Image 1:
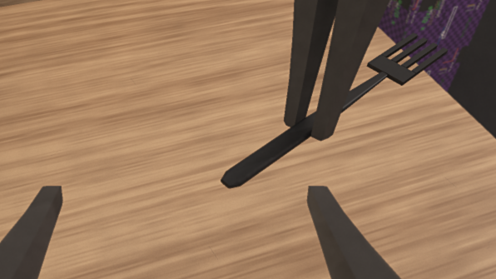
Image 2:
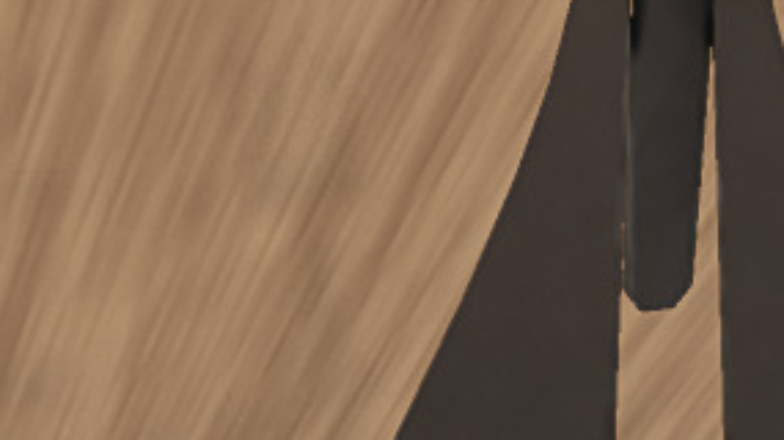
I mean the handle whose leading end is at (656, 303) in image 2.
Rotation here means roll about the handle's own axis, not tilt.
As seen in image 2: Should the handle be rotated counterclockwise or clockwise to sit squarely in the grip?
Clockwise

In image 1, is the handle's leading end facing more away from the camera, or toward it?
Toward
